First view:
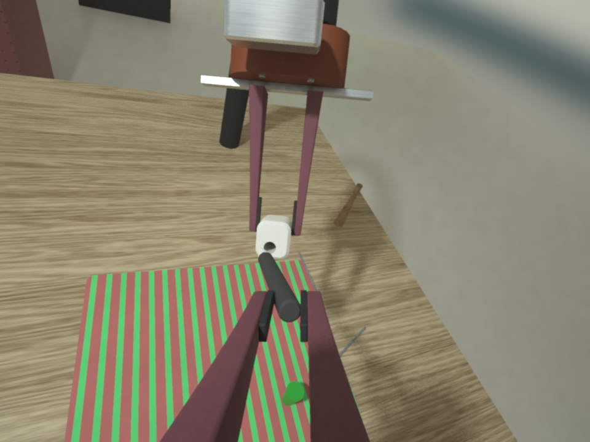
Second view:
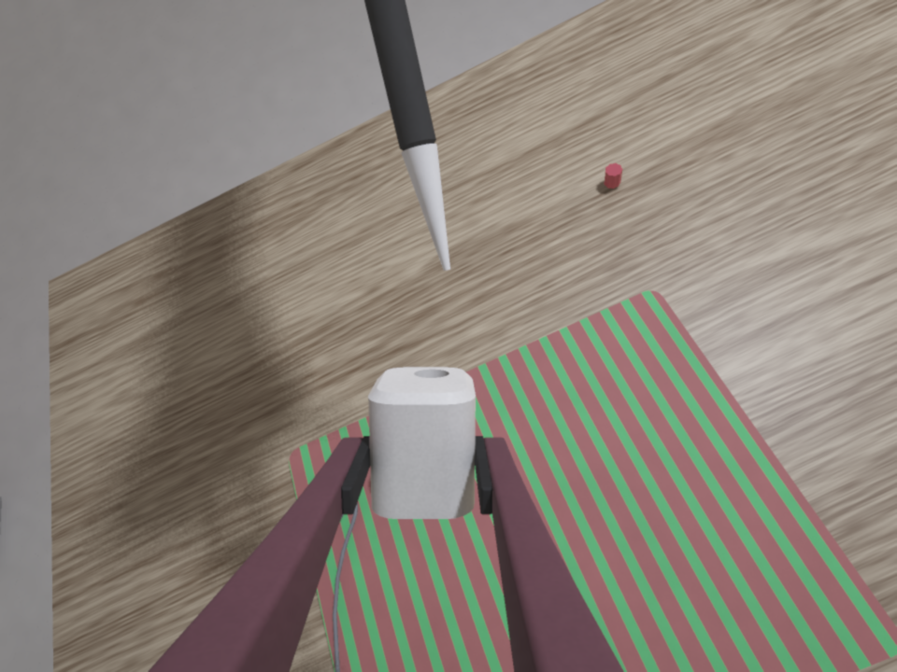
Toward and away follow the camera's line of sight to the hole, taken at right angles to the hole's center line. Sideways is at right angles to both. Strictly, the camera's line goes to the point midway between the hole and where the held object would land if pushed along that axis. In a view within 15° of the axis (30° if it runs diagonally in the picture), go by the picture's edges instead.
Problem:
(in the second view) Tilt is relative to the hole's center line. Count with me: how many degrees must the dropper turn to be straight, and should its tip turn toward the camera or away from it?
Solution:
3 degrees, toward the camera.

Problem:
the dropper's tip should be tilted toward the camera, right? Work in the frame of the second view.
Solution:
yes

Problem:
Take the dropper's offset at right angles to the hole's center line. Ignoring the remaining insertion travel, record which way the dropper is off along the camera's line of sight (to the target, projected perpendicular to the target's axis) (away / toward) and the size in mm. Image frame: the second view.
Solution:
Toward, 6.9 mm

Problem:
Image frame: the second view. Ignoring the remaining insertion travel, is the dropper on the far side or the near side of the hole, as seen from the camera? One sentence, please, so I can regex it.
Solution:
It is on the near side.

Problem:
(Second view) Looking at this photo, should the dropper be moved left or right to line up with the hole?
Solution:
It should be moved left.

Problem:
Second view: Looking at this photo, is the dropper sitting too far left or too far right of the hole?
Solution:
It's sitting too far right.

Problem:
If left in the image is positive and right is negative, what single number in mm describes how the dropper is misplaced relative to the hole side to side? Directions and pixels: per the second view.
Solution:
-4.0 mm

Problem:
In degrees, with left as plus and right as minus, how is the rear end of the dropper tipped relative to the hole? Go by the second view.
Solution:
+13°
